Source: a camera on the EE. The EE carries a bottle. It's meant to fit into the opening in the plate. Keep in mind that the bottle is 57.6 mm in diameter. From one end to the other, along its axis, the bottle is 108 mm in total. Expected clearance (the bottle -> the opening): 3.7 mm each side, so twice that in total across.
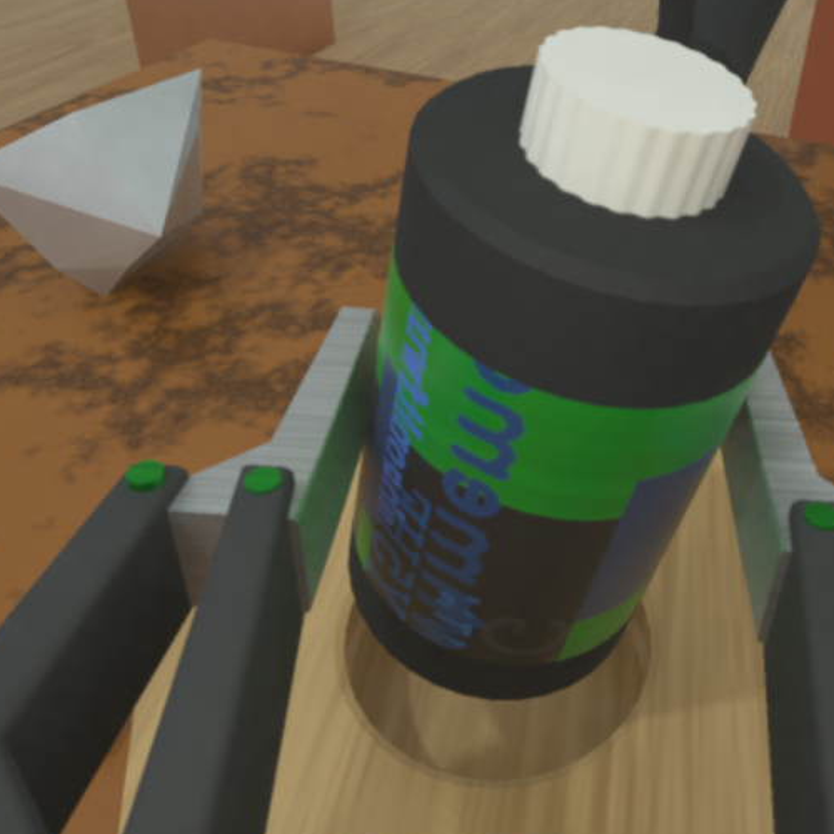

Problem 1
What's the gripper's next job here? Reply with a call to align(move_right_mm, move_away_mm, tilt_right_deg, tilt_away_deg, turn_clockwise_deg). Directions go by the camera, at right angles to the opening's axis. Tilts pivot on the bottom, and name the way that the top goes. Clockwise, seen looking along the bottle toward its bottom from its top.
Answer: align(1.6, -0.2, -10, 5, 0)
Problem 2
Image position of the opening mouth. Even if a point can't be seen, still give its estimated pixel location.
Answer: [499, 625]
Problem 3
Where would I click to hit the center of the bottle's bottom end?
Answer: [492, 565]
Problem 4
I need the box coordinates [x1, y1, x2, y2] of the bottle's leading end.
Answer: [358, 462, 620, 694]
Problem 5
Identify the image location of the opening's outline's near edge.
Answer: [497, 777]
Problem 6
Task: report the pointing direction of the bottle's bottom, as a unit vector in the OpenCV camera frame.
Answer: [-0.22, 0.76, 0.61]
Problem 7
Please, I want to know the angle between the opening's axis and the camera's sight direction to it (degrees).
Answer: 36.3
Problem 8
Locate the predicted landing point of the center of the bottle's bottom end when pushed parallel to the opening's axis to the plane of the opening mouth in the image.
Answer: [491, 624]
